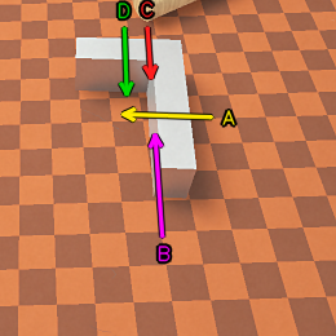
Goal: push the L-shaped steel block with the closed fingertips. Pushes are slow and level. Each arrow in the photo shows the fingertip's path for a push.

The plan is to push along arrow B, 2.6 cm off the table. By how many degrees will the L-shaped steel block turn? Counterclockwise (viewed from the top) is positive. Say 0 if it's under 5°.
0
